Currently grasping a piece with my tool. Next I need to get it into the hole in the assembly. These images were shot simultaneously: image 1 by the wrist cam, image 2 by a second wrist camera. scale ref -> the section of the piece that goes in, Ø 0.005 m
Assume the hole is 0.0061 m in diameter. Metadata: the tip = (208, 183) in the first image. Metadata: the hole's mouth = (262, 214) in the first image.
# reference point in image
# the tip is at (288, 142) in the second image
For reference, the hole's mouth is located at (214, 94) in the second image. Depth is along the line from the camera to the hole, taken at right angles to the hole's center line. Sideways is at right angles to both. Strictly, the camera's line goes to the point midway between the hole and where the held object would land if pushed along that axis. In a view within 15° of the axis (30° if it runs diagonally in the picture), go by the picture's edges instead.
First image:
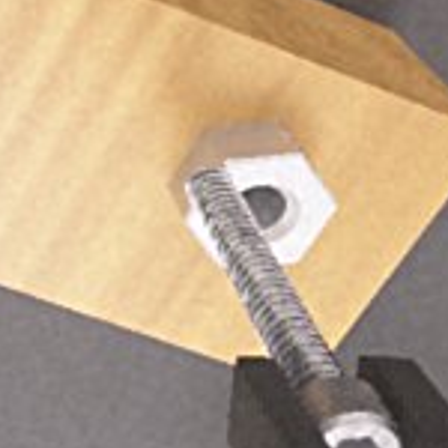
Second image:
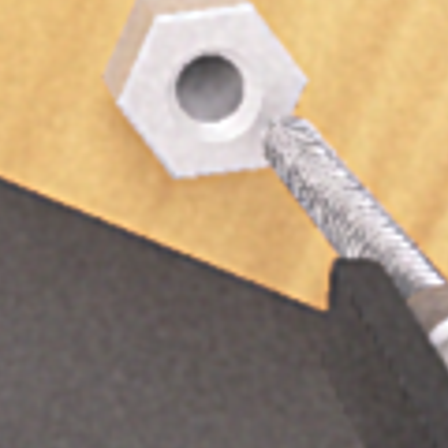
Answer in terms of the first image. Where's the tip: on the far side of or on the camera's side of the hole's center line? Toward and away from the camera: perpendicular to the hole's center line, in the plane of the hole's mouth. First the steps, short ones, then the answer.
The first image: tip at (208, 183), hole at (262, 214)
The second image: tip at (288, 142), hole at (214, 94)
Let g be the gap along the axis, d the offset away from the first image's camera, and s the offset to the right in the first image
s ≈ -3.3 mm
In the first image it looks -4.8 mm out along the axis: 0.7 g + 0.71 d + 0.01 s = -4.8
In the second image it looks 6.4 mm out along the axis: 0.47 g - 0.88 d - 0.09 s = 6.4
Solving: g = 0.1 mm, d = -6.9 mm
Final answer: camera's side
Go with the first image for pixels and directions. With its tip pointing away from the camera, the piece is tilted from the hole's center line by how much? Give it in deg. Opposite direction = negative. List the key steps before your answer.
If it were straight, the piece would be seen about 42° from end-on
It's seen about 42° from end-on
Its tail end leans 42 - 42 = 0°
Final answer: 0
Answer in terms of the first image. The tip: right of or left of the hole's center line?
left
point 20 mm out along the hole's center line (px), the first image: (352, 369)
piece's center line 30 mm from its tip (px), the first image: (343, 435)
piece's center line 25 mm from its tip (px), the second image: (428, 314)
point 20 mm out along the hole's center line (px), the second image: (304, 213)
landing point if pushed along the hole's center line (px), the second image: (287, 141)
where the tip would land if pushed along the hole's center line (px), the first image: (207, 182)
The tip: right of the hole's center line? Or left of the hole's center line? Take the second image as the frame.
right
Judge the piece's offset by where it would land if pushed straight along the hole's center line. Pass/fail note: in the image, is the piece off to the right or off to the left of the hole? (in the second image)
Off to the right
